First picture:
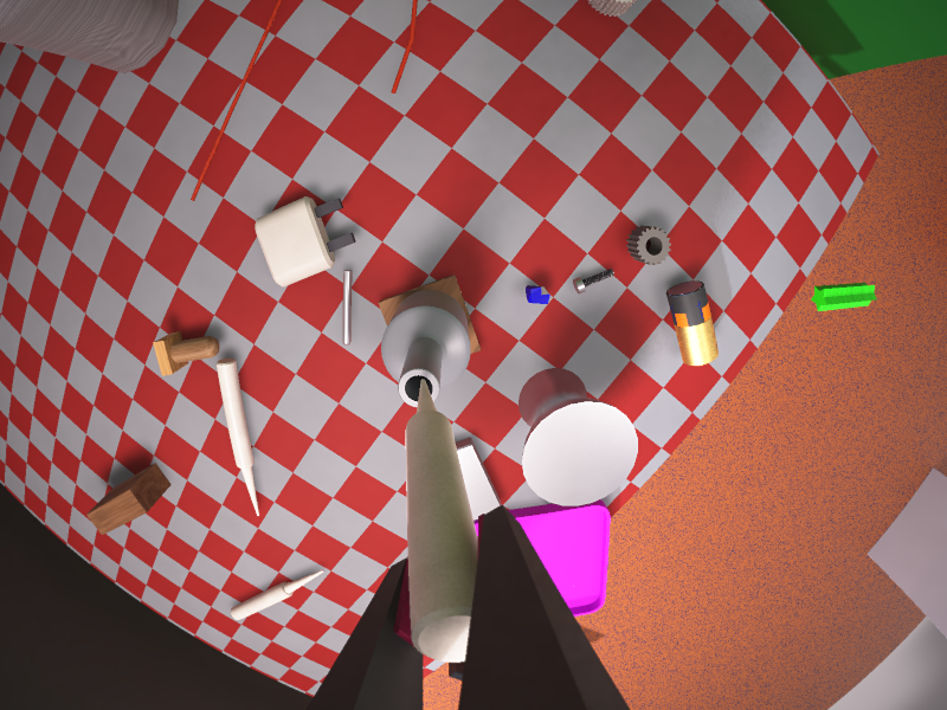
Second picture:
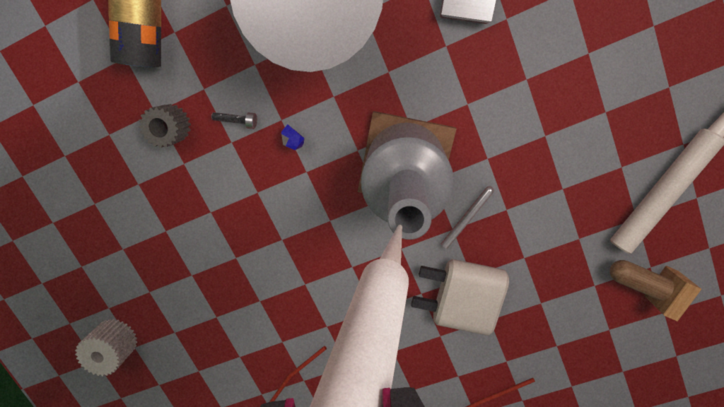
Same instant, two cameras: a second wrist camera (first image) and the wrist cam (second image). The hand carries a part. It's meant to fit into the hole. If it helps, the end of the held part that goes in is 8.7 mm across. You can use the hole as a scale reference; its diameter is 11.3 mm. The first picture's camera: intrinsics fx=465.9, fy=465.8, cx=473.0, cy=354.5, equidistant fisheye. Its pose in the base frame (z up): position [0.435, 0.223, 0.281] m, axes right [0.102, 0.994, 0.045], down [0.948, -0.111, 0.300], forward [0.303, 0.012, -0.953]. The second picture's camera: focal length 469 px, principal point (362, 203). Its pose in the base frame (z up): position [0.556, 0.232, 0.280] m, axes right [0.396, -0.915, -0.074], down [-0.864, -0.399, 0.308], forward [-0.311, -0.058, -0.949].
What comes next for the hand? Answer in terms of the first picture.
Swing the part's rear end 5° left and 3° away from the camera, pivoting on its leading end. Move the part 1.2 mm left and 4.2 mm away from the camera. Then push it straight in.
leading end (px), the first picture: (423, 381)
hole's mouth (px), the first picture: (418, 388)
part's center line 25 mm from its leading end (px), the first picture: (425, 404)
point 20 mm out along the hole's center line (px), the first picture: (415, 409)
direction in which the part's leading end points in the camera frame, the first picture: [-0.14, -0.27, 0.95]
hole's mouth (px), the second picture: (409, 219)
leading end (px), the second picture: (399, 226)
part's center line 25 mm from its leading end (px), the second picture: (393, 251)
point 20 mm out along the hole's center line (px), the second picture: (410, 239)
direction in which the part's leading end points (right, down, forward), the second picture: [0.17, -0.29, 0.94]
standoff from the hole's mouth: 1.8 mm
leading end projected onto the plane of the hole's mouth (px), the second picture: (399, 225)
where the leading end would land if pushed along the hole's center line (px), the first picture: (423, 379)
